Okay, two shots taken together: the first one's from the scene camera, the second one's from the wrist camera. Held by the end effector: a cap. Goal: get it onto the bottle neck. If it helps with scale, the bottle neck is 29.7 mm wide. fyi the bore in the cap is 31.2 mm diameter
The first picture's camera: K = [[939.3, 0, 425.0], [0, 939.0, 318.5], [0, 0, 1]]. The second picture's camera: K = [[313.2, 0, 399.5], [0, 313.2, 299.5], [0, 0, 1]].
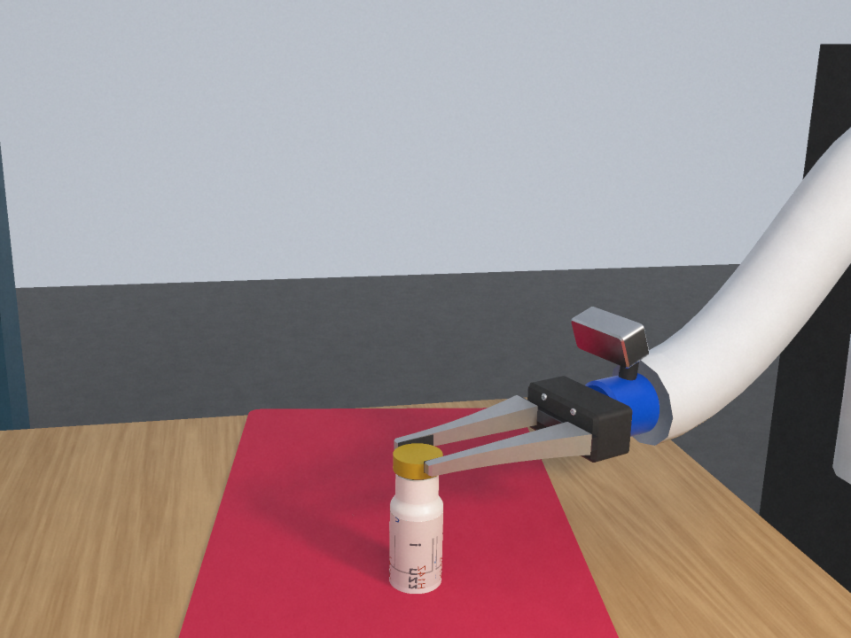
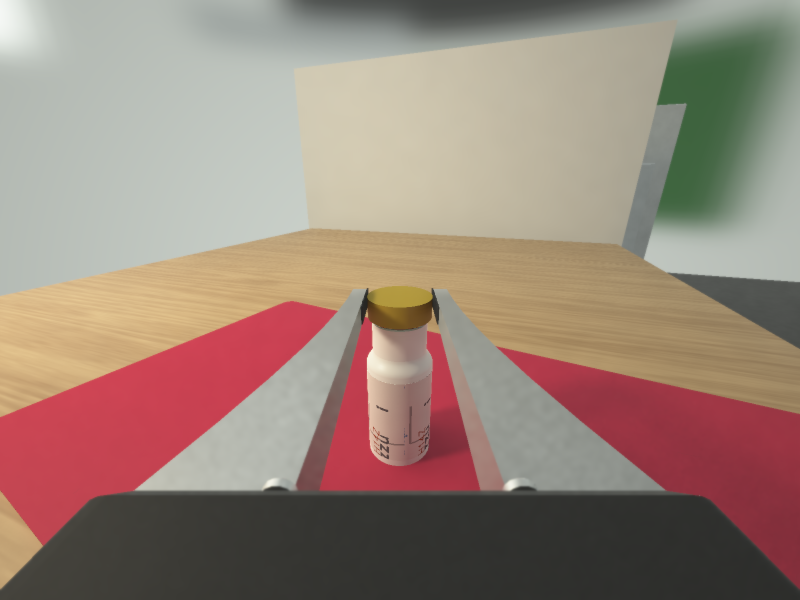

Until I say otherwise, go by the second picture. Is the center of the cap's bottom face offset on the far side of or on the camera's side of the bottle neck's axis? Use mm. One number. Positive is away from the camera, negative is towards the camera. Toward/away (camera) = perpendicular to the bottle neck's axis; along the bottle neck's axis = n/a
0
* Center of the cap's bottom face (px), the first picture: (417, 468)
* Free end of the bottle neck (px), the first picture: (417, 471)
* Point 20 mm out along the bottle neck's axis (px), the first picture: (417, 444)
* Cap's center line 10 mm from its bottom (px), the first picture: (417, 455)
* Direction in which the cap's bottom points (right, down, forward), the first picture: [-0.01, 0.96, 0.28]
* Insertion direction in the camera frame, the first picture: [-0.02, 0.96, 0.28]
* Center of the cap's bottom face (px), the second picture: (399, 316)
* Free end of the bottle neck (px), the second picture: (399, 318)
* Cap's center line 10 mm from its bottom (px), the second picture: (399, 298)
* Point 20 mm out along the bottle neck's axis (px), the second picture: (399, 282)
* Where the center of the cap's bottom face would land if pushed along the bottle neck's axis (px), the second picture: (399, 318)
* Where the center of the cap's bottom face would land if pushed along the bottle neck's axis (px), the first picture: (417, 471)
